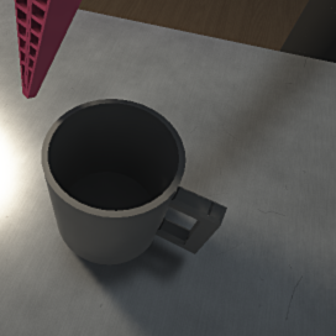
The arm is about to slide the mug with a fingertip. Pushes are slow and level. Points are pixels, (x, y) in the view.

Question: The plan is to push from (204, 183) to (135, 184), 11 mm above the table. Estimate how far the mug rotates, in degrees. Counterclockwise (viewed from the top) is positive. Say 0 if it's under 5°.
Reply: 13
